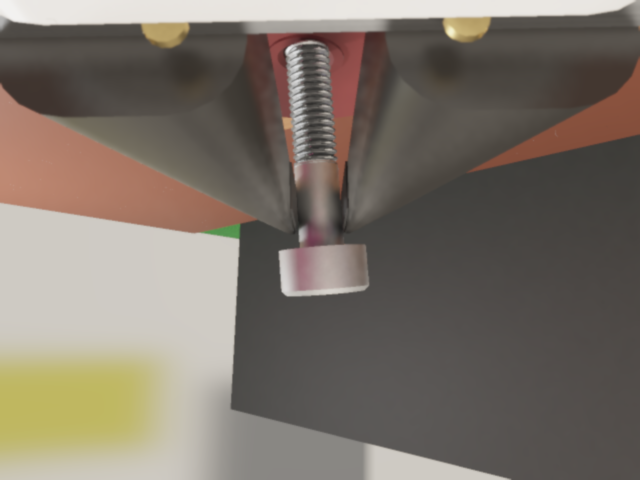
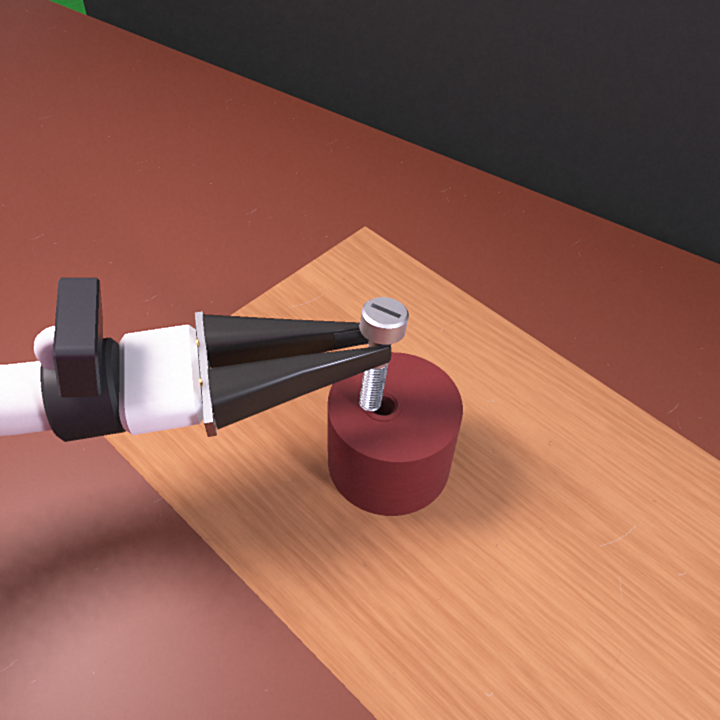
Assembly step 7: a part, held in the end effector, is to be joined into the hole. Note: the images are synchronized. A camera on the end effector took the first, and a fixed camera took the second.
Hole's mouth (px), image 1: (305, 59)
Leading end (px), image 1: (307, 49)
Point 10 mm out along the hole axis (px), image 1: (304, 83)
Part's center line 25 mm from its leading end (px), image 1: (312, 117)
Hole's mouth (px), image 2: (383, 404)
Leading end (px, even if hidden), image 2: (369, 403)
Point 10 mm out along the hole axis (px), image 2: (383, 395)
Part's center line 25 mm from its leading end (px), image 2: (374, 379)
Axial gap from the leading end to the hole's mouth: 2 mm
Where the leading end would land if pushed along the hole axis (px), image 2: (369, 404)
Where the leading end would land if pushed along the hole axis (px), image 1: (307, 45)

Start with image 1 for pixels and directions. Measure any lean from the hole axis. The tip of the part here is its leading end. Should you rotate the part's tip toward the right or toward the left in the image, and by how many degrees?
Toward the right, 6°

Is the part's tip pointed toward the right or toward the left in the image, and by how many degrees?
Toward the left, 6°

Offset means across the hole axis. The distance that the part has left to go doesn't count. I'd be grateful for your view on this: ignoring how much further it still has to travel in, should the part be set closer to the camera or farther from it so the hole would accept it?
farther

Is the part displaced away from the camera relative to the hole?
No

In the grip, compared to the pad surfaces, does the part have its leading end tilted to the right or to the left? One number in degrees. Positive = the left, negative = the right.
3

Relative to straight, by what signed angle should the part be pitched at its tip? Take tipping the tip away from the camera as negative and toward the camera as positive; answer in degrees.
-5°

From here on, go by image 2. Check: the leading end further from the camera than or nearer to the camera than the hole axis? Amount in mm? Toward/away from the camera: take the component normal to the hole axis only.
2 mm nearer

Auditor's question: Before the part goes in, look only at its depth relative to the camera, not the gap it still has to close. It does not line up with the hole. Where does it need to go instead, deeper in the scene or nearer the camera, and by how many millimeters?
Deeper in the scene, 2 mm

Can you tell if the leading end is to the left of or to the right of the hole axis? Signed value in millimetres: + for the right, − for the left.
-10

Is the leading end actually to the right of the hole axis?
No

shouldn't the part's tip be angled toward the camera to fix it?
no

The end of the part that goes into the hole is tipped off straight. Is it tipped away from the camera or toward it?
toward
